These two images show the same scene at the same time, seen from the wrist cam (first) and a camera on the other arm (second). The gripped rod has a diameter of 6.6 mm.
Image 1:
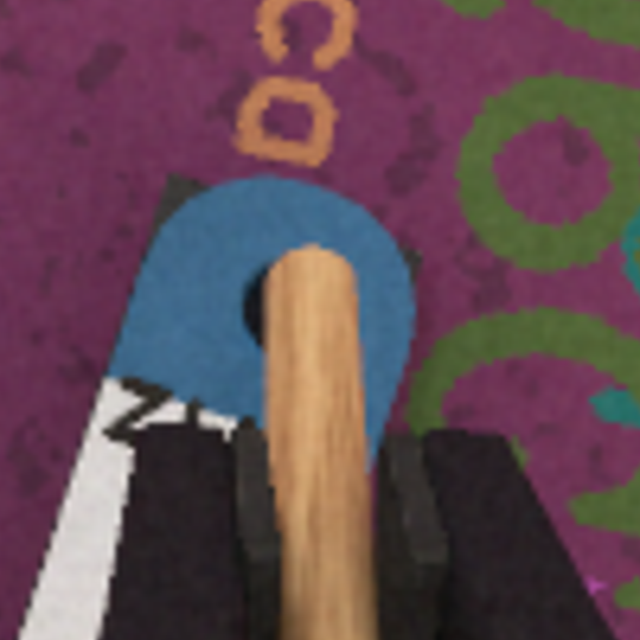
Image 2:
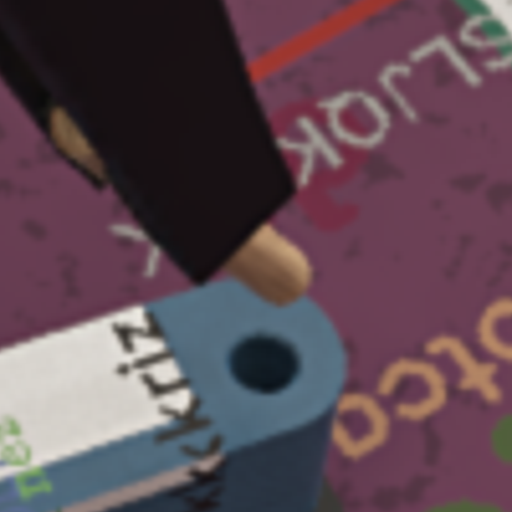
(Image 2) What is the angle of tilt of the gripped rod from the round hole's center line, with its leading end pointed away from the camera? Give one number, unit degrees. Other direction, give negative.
+26
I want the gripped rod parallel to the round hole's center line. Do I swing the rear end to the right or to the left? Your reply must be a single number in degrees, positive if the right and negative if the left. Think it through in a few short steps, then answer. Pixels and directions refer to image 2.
Leading end at (284, 279)
10 mm back along its center line: (253, 254)
If it were straight, that would be at (294, 221)
The difference has a component of 34.4 px to the left
At about 9.26 px/mm, that's 34.4 / 9.26 = 3.7 mm
Its rear end leans asin(3.7 / 10) = 22° that way, so its leading end points to the right
=> +22
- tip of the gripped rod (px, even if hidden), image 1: (310, 282)
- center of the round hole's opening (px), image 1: (294, 309)
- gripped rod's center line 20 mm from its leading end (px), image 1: (315, 423)
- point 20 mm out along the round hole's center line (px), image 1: (313, 286)
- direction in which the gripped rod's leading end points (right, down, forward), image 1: [0.08, -0.49, 0.87]
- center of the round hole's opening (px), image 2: (264, 362)
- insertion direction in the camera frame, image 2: [-0.13, 0.45, 0.89]
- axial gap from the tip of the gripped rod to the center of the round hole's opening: 15.2 mm
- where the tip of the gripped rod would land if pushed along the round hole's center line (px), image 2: (269, 359)
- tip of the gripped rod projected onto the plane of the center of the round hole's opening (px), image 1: (297, 299)
